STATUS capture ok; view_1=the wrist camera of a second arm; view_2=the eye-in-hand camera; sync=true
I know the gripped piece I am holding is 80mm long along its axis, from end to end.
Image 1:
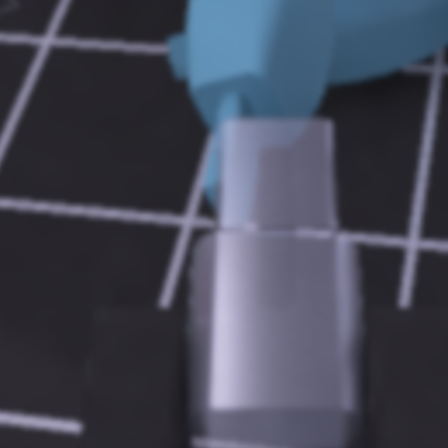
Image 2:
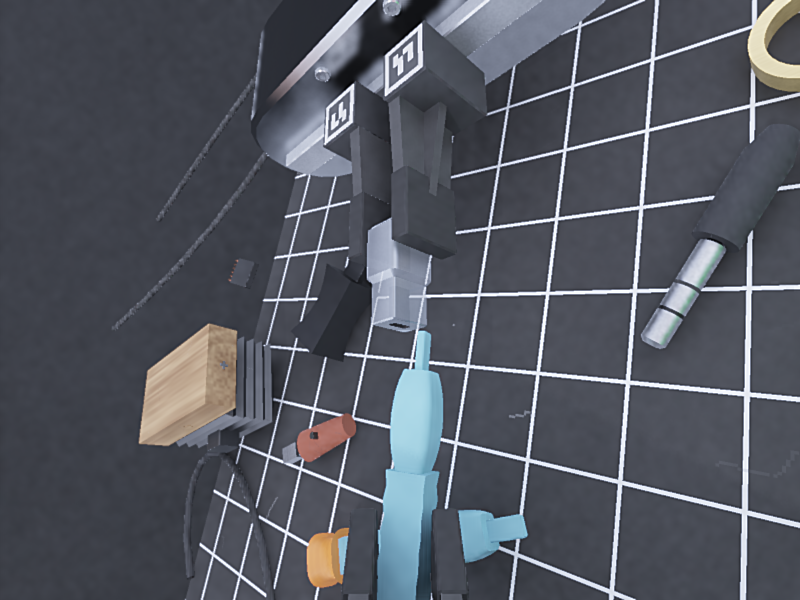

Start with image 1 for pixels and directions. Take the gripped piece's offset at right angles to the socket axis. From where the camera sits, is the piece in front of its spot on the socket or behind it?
behind

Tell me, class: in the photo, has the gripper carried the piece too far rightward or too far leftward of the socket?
It has carried it too far leftward.

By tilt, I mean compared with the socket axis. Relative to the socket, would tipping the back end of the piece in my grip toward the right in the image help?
No
